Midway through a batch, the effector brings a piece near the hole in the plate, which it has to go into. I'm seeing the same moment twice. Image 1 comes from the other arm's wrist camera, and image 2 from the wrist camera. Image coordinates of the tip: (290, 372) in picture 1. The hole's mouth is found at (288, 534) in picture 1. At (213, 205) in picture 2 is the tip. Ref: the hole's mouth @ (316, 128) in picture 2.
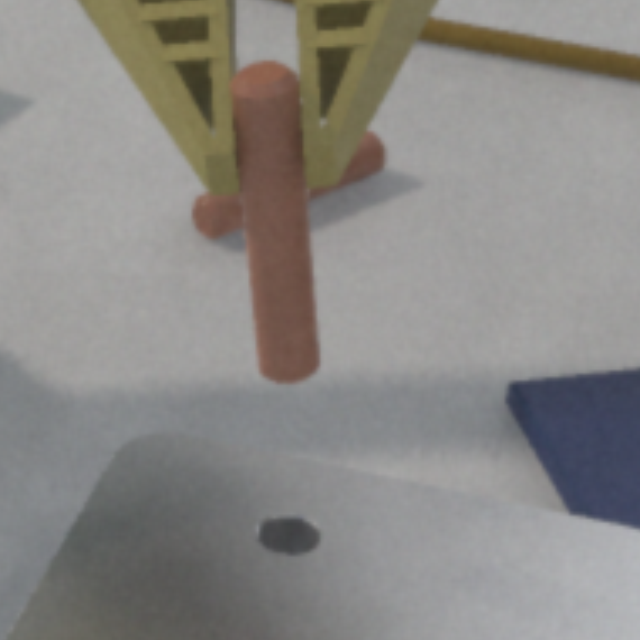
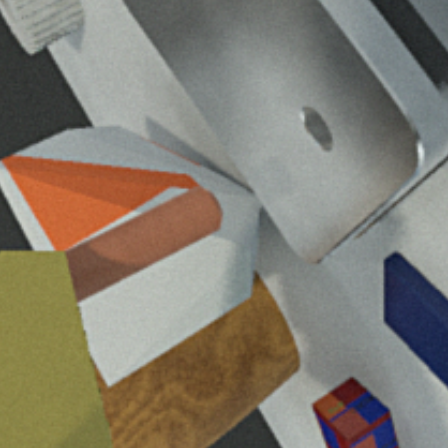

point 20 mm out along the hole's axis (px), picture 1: (301, 384)
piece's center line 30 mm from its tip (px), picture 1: (267, 113)
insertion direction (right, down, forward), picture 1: [-0.01, 0.73, 0.69]
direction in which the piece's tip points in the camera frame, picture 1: [0.13, 0.72, 0.68]
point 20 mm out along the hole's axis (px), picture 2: (201, 197)
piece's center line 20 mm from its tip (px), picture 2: (82, 271)
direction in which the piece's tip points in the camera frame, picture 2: [0.86, -0.43, 0.28]
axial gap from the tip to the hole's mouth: 19.7 mm
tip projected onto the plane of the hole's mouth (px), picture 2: (328, 136)
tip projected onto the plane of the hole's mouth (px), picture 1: (278, 519)
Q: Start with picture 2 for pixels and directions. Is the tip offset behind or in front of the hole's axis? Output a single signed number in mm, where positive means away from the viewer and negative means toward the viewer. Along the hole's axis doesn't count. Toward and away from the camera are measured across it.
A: -2.3
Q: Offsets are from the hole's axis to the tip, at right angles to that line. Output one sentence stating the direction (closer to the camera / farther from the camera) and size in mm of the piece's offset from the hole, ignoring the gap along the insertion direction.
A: The piece is 2.3 mm closer to the camera.
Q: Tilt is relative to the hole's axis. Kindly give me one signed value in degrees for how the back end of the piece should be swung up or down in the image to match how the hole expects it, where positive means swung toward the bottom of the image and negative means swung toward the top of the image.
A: +4°
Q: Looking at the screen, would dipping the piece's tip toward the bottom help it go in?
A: No
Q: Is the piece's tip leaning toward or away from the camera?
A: It's leaning away from the camera.
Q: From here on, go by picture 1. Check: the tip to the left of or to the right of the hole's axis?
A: left
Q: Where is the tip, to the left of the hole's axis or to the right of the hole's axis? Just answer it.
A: left
